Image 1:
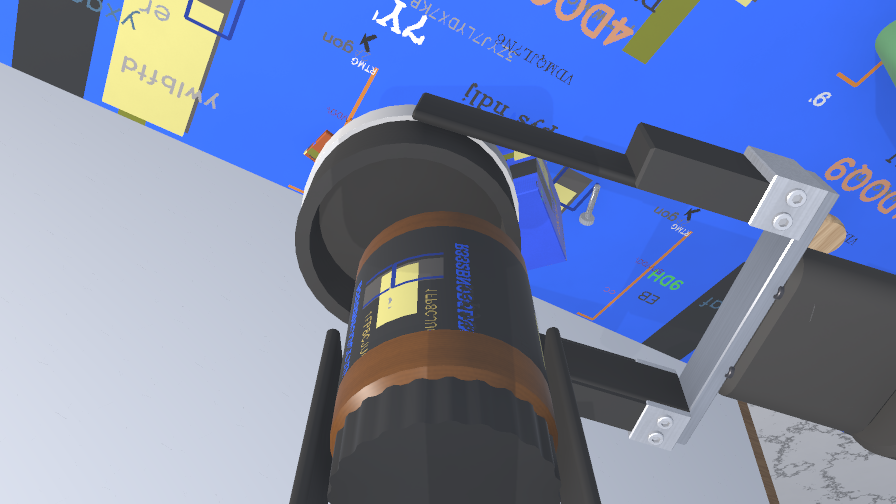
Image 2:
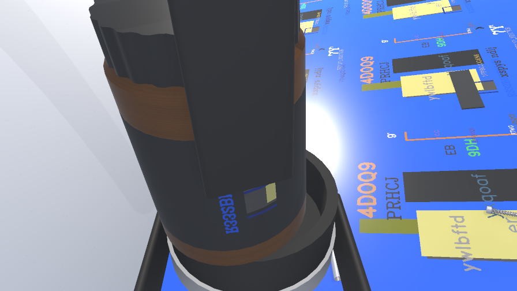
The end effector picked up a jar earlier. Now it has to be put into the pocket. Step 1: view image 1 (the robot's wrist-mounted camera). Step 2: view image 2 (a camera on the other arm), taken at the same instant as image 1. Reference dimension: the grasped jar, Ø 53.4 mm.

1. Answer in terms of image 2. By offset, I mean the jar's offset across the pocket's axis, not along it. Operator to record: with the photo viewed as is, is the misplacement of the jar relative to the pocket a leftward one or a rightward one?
Leftward

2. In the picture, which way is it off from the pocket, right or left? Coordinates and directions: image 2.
left

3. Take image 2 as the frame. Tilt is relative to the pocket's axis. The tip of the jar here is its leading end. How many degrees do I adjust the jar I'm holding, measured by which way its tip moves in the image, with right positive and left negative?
-5°

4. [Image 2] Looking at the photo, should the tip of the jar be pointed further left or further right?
It should be pointed further left.

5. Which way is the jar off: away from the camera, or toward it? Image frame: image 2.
toward
